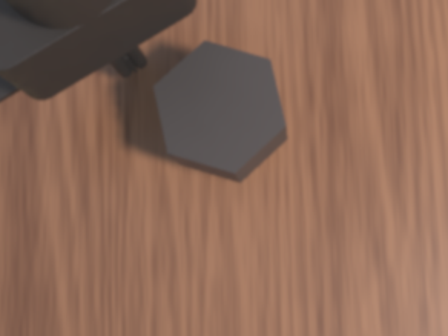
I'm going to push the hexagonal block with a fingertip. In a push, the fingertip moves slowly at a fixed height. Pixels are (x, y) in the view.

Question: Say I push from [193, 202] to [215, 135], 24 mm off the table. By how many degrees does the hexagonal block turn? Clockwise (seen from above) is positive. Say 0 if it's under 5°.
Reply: 0
